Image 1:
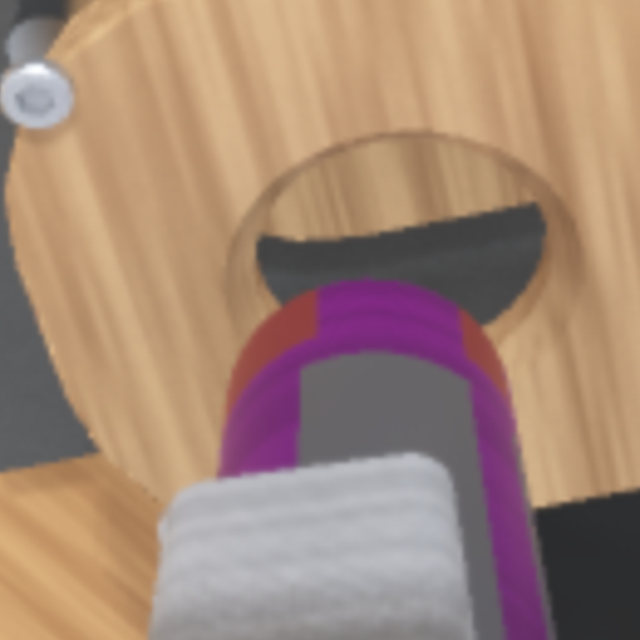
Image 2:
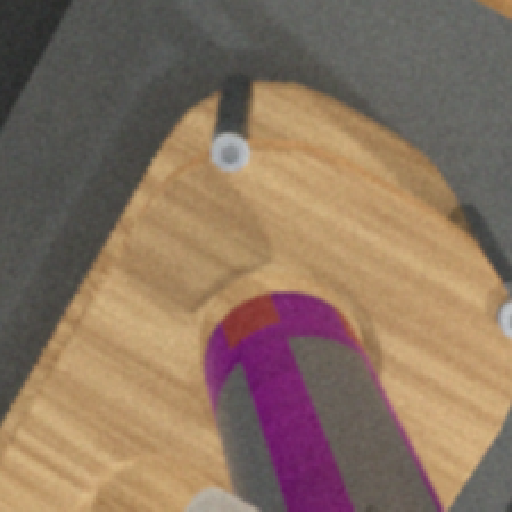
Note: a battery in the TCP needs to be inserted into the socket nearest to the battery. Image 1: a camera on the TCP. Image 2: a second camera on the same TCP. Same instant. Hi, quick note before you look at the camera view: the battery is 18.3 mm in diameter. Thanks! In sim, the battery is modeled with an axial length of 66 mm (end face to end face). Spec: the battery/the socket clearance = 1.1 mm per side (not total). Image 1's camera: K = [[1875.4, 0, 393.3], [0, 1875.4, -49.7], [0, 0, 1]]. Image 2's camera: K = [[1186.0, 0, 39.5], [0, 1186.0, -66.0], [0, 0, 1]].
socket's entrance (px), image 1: [404, 280]
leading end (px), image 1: [368, 407]
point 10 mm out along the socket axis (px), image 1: [414, 380]
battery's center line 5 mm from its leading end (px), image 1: [370, 447]
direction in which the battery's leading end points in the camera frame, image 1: [-0.03, -0.26, 0.96]
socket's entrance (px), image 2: [279, 358]
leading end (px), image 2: [281, 361]
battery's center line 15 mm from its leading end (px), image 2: [311, 441]
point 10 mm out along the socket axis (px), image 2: [280, 394]
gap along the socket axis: 10 mm
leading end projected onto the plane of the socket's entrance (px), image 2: [280, 328]
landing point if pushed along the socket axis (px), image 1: [362, 310]
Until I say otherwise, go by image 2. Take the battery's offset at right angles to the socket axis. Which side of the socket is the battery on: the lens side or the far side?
the lens side
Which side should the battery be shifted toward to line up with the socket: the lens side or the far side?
the far side
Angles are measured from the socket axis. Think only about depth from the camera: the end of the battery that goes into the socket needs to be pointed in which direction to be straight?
Away from the camera
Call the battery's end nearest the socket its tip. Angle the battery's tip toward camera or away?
away
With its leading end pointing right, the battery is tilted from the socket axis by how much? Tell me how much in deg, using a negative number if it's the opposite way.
-11
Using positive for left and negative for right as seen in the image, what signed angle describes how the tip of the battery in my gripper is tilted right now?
11°
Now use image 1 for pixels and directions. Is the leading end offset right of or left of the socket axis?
left
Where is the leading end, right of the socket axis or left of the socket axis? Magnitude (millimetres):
3 mm left
